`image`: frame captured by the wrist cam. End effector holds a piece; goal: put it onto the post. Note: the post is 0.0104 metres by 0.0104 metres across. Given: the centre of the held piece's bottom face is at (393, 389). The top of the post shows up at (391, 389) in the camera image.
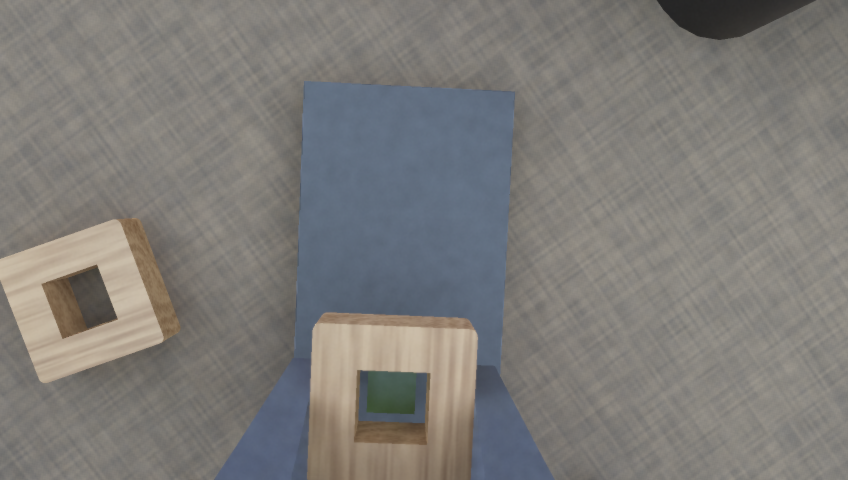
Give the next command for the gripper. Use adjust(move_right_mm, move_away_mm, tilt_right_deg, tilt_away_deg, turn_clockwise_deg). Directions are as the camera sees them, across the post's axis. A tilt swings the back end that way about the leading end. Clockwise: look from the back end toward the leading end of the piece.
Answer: adjust(-0.3, 0.8, 0, 0, 0)
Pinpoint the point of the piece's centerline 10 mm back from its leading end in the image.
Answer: (392, 402)
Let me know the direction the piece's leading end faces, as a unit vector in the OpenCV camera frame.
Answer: [-0.02, -0.06, 1.00]
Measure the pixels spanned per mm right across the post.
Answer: 4.6
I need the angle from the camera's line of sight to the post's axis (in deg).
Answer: 16°
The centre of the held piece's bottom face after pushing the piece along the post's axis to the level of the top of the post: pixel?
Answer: (393, 386)
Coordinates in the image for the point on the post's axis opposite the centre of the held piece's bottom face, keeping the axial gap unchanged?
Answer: (391, 392)
